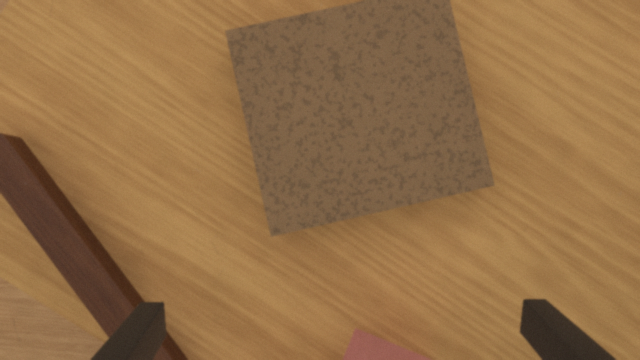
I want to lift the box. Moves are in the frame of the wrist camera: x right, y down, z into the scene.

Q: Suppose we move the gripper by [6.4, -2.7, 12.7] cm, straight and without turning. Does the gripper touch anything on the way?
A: No.
